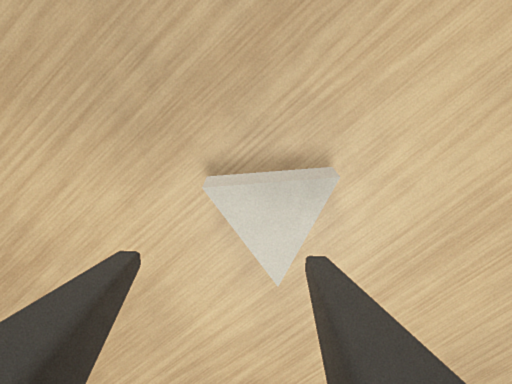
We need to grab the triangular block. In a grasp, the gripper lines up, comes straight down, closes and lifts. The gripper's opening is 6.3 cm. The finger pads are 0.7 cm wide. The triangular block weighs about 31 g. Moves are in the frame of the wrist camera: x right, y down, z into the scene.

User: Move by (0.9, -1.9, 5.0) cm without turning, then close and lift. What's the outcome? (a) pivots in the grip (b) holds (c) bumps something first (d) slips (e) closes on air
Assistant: c

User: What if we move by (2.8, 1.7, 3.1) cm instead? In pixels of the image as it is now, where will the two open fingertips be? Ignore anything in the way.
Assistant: (221, 280) and (354, 284)

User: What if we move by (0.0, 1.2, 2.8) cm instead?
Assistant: (160, 271) and (296, 275)

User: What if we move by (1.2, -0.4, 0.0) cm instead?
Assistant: (172, 247) and (336, 252)

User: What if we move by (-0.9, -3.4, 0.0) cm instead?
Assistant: (118, 169) and (282, 173)
